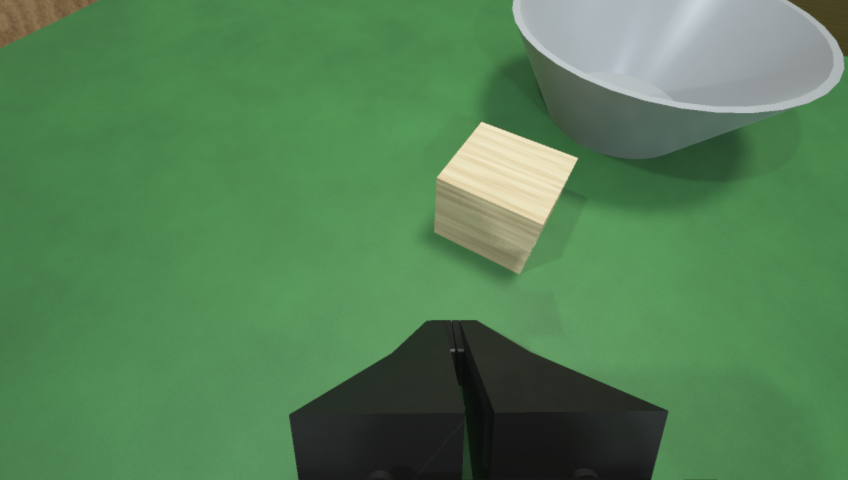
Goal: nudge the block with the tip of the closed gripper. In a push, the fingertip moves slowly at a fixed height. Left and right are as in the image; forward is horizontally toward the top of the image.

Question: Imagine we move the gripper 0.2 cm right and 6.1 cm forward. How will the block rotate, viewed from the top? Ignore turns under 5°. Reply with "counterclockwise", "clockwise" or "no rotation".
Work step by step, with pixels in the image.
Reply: The push goes from (450, 336) to (449, 197).
In the image, it goes mostly up.
The center of mass is at (500, 198). Projected to the push's height, it's at (497, 208).
The push's line passes left of the center of mass.
Pushing up, left of the center of mass, turns it clockwise.
Answer: clockwise

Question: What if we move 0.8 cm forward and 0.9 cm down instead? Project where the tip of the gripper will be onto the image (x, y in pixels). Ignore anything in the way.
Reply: (448, 322)

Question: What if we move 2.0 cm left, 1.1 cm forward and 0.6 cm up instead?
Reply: (390, 298)

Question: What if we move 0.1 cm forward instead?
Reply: (450, 333)
